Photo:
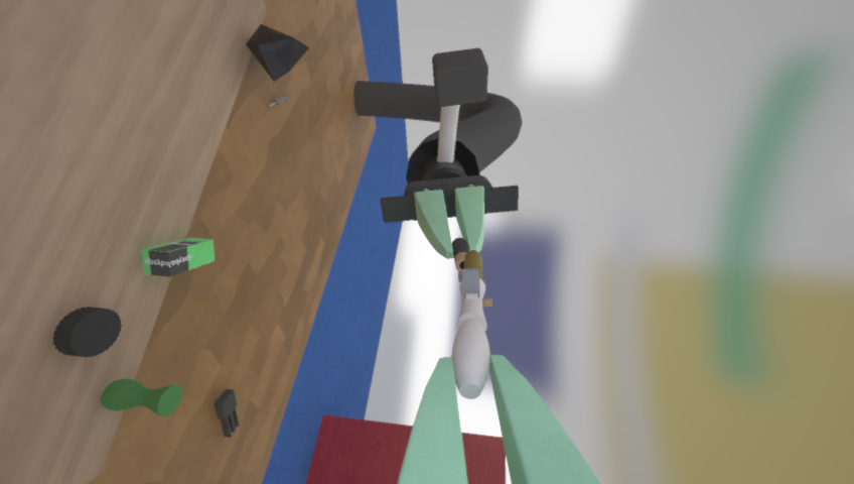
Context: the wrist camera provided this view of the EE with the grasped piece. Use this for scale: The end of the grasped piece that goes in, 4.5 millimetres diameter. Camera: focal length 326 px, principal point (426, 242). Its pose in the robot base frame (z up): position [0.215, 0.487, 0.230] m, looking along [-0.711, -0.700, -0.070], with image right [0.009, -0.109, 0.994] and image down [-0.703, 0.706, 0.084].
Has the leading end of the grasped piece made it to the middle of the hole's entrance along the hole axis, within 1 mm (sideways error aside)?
Yes
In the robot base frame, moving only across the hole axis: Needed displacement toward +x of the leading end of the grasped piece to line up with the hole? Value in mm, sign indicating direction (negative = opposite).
-6
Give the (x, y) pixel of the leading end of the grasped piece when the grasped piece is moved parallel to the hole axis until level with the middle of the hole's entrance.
(473, 253)
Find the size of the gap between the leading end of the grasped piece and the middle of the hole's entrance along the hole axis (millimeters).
0 mm
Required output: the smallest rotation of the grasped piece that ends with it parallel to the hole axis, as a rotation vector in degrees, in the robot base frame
[9, -3, 0]
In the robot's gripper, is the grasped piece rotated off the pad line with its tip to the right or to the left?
Right
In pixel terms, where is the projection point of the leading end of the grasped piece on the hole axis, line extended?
(464, 265)
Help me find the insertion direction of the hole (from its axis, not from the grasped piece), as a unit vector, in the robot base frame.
[-0.34, -0.93, -0.12]
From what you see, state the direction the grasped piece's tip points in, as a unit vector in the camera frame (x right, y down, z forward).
[0.14, -0.42, 0.90]
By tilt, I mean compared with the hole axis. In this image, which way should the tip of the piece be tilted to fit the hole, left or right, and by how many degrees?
Left, 9 degrees
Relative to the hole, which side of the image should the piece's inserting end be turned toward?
Left
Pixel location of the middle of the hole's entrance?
(464, 265)
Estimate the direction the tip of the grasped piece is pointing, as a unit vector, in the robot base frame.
[-0.34, -0.94, 0.04]
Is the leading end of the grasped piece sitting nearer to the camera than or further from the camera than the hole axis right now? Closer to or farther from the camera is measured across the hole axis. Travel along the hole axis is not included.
Nearer
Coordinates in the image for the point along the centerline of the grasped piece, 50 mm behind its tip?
(471, 318)
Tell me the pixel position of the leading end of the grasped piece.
(473, 253)
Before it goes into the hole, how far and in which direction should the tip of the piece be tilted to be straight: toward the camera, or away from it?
3° toward the camera
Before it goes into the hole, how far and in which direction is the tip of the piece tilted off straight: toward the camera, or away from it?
3° away from the camera
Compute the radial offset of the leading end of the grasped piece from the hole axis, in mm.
8 mm
